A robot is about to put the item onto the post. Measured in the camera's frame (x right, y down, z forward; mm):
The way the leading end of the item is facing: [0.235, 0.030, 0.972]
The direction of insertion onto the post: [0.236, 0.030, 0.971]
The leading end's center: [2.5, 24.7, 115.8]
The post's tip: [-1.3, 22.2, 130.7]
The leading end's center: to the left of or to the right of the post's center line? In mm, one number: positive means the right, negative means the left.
7
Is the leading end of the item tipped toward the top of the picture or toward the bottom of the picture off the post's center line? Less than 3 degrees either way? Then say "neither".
neither
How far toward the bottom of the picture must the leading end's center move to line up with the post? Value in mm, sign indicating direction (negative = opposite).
-3
